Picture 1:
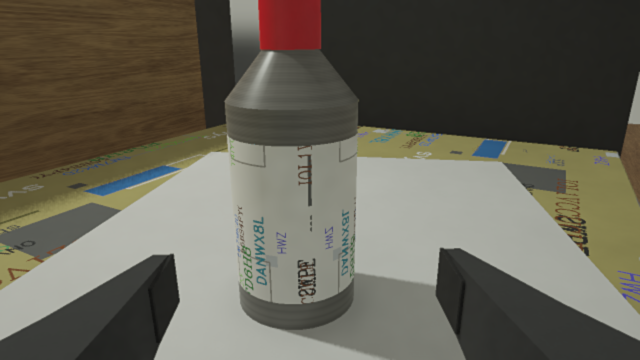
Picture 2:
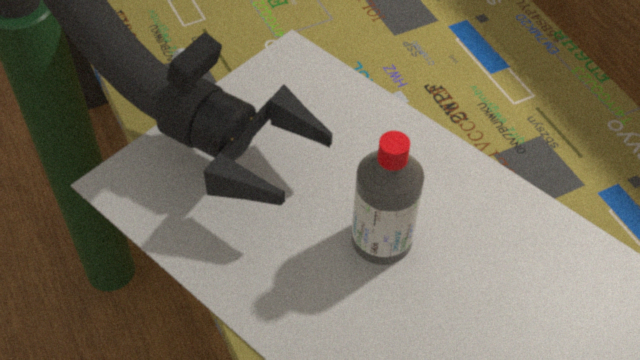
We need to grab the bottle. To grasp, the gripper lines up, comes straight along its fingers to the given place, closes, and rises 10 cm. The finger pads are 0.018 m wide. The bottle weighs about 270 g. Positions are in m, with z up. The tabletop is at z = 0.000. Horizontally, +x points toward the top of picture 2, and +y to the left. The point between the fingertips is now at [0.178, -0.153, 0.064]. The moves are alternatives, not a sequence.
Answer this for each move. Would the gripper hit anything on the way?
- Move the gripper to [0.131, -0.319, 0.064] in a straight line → Yes
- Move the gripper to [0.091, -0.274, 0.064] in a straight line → Yes
